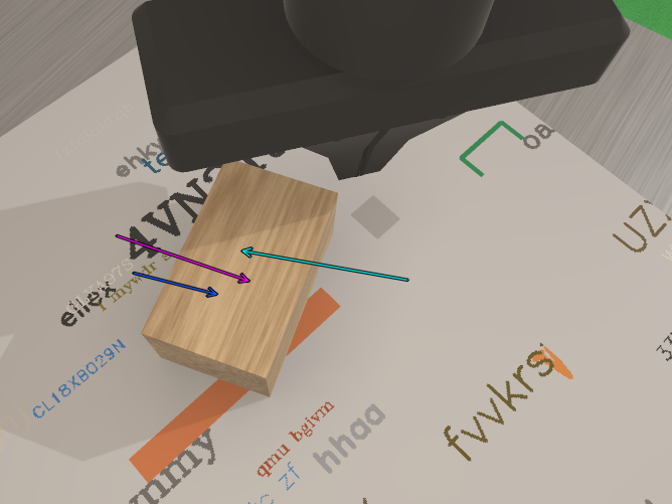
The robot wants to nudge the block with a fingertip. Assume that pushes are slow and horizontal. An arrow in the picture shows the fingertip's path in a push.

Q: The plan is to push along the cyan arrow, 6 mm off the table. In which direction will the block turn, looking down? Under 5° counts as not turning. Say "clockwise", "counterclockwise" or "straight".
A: counterclockwise
